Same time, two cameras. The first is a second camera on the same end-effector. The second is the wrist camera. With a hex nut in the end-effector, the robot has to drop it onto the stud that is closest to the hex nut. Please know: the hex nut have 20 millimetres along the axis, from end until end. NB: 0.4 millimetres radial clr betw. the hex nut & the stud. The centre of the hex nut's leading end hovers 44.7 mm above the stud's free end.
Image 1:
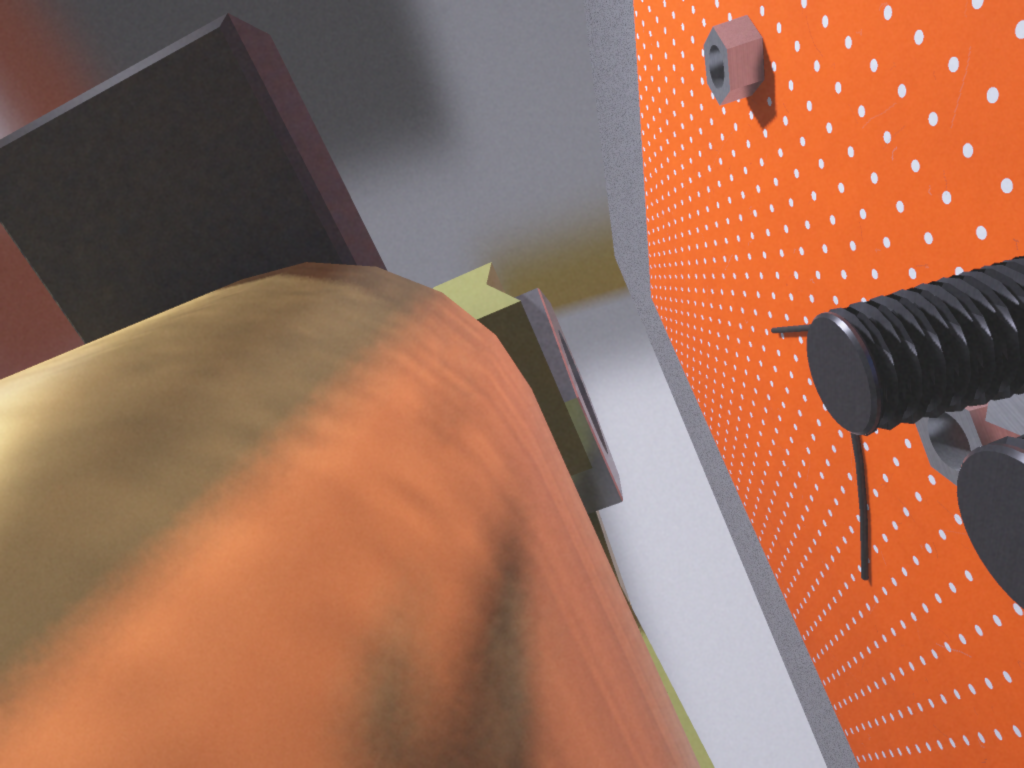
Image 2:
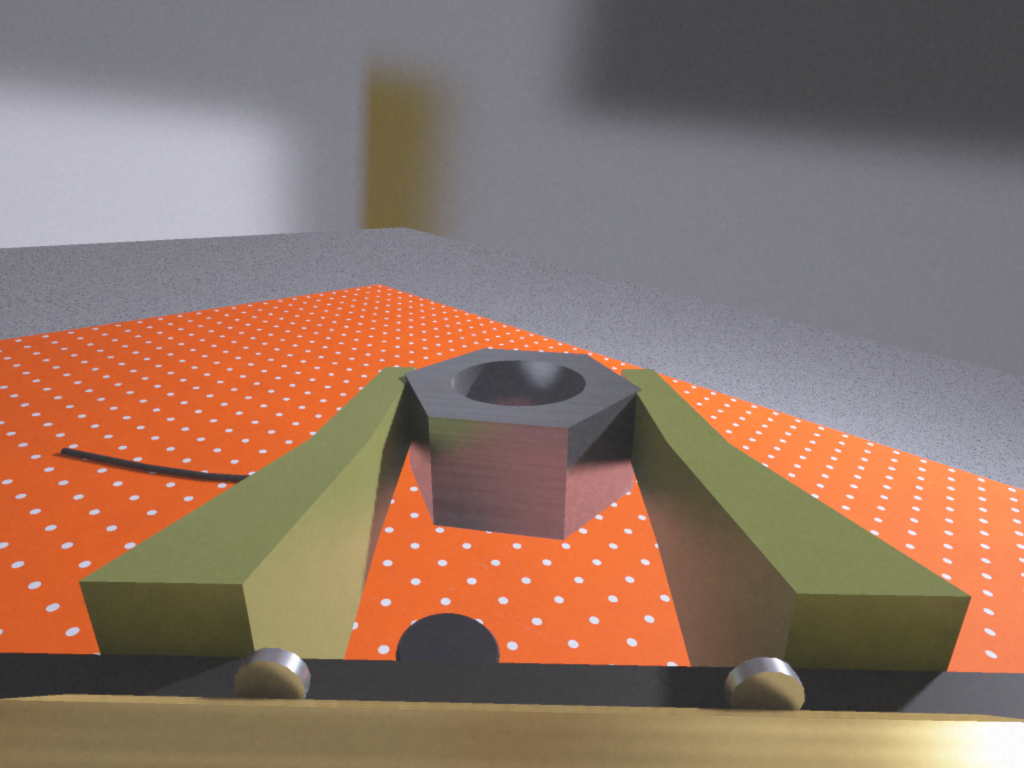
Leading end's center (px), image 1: (583, 391)
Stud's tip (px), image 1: (835, 374)
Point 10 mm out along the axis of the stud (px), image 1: (780, 390)
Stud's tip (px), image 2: (448, 648)
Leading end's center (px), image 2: (517, 478)
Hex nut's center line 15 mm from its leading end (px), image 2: (518, 407)
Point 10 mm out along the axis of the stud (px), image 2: (452, 613)
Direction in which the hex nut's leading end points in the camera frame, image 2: [0.00, 0.94, 0.35]
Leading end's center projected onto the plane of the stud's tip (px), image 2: (493, 649)
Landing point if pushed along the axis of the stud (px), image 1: (826, 322)
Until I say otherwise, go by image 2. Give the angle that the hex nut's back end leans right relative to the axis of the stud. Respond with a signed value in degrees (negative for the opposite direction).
-7
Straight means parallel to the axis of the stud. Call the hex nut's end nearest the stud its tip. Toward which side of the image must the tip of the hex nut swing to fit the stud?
Left
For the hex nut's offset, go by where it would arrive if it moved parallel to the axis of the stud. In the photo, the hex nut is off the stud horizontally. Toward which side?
The right side
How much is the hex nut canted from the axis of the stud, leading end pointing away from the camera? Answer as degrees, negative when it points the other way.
-2
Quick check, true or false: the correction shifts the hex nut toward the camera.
True
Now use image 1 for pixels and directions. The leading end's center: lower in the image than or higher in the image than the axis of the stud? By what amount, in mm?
10 mm higher
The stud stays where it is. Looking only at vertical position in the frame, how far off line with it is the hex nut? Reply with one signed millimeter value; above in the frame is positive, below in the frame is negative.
+10 mm
